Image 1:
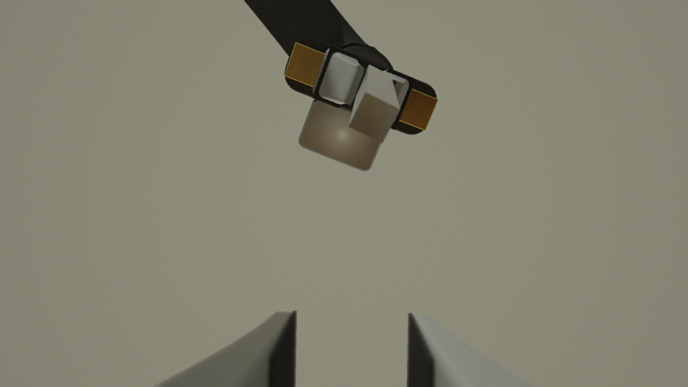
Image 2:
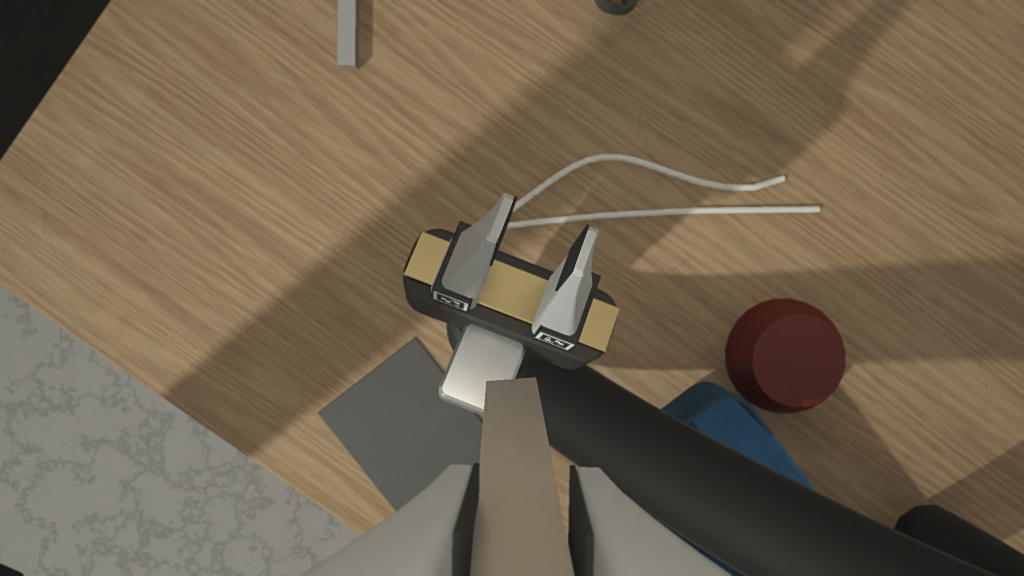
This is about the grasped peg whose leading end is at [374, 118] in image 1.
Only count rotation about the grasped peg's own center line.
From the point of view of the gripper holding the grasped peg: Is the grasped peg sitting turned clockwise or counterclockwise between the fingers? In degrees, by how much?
Counterclockwise, 4.7°
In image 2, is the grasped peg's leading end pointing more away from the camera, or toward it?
Away
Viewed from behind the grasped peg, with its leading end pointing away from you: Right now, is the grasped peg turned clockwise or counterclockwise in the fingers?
Counterclockwise
